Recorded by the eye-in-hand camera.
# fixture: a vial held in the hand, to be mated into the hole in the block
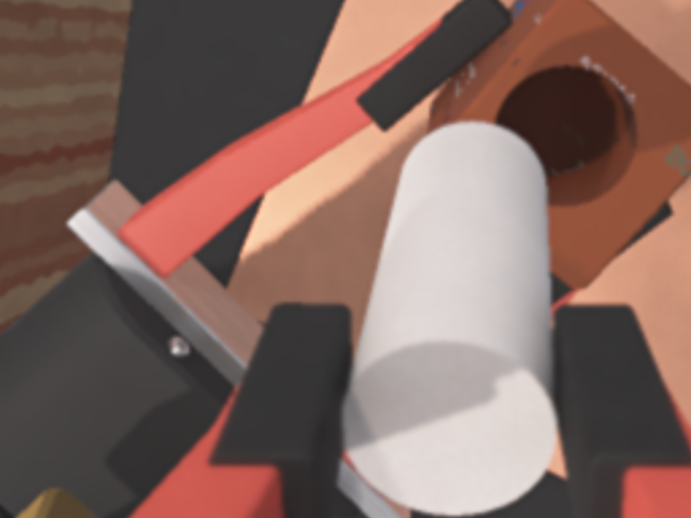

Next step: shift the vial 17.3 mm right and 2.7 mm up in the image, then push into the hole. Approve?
No. Swing the vial's rear end 3 degrees right and 9 degrees up in the image, pivoting on its tip. Then make that move, and push it straight in.

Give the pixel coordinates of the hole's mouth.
(564, 137)

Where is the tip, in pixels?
(473, 187)

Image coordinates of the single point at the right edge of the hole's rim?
(637, 137)

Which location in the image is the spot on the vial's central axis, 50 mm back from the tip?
(455, 361)

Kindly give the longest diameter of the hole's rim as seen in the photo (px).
146 px

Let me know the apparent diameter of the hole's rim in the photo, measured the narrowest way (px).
140 px

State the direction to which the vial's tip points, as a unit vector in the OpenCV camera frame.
[0.07, -0.44, 0.90]

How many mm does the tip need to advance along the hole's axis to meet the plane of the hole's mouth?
Can't tell exactly when looking along the axis: probably 10 to 31 mm. A side view would help.

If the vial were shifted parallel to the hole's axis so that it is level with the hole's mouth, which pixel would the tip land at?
(470, 151)

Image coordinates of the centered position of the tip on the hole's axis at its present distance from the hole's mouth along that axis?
(579, 171)

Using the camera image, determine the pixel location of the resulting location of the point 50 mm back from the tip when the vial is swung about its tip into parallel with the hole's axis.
(480, 302)

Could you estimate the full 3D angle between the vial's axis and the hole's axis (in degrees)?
10 degrees
